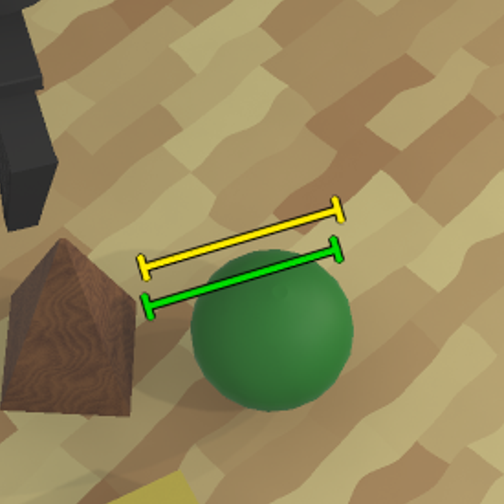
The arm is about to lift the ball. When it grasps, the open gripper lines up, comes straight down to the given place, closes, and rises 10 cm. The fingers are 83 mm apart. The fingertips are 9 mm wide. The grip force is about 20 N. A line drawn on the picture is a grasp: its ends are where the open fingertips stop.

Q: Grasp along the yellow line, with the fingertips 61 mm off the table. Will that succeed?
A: No.
